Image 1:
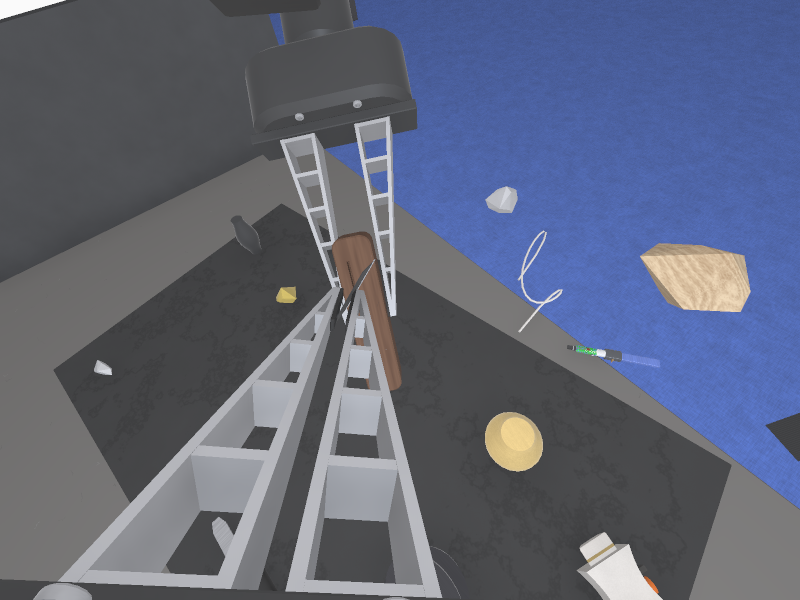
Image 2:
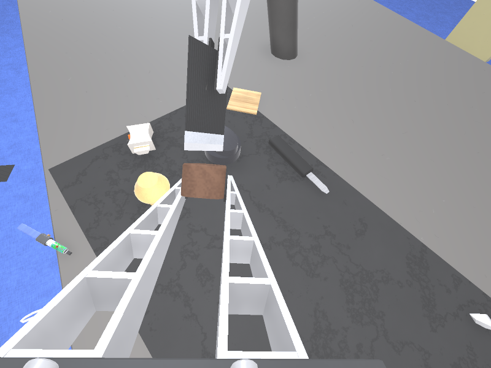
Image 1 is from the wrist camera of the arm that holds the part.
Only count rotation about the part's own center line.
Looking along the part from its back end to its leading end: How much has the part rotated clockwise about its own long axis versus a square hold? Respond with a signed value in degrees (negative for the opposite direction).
24
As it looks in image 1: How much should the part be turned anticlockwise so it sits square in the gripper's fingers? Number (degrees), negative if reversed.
24
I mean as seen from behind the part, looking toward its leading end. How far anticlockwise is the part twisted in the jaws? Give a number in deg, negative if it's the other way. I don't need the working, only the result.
-24
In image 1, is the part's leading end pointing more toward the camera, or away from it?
Away
